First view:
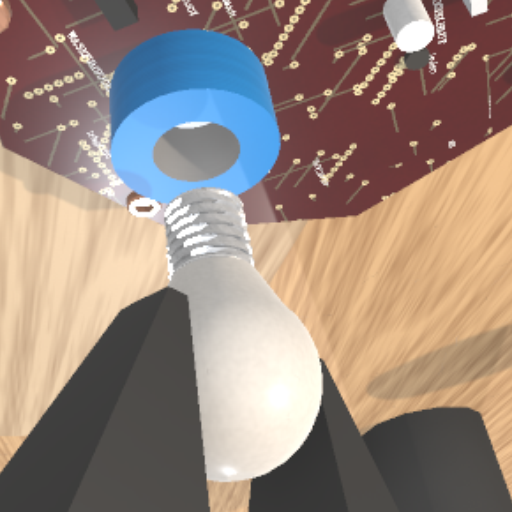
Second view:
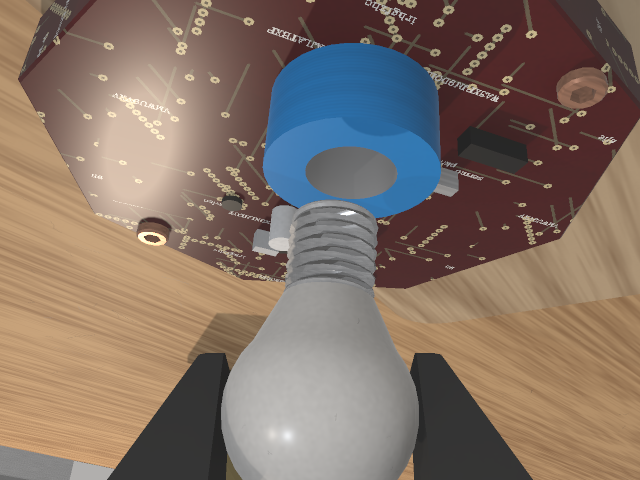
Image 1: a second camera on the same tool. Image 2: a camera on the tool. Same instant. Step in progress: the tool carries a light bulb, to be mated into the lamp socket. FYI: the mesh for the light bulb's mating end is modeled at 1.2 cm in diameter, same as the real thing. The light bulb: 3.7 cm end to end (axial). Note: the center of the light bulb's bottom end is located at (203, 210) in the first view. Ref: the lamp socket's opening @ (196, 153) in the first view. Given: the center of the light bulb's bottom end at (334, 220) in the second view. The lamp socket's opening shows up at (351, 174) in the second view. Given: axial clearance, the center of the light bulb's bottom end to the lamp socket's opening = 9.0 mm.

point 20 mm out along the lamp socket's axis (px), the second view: (345, 301)
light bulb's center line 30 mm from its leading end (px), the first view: (231, 411)

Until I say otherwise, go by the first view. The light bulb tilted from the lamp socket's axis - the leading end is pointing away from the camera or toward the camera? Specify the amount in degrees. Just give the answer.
toward, 1 degree

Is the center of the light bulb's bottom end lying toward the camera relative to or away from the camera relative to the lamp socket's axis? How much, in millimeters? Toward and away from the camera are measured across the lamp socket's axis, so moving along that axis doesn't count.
away, 2.7 mm

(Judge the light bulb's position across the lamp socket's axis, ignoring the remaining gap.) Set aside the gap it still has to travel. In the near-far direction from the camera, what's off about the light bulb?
It's too far from the camera.
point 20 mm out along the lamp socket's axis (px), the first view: (210, 263)
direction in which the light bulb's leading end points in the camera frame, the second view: [0.08, -0.88, 0.48]
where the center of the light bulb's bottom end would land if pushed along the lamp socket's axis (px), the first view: (197, 164)
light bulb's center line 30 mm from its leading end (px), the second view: (317, 446)
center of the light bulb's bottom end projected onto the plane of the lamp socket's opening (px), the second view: (337, 166)

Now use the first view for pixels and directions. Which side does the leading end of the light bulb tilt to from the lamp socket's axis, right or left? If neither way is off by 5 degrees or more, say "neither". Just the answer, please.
neither

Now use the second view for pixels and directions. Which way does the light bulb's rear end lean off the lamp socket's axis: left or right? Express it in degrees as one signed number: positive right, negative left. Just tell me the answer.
-1

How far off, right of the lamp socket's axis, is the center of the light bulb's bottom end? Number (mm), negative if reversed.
-2.0

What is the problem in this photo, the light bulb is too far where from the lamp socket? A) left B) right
A
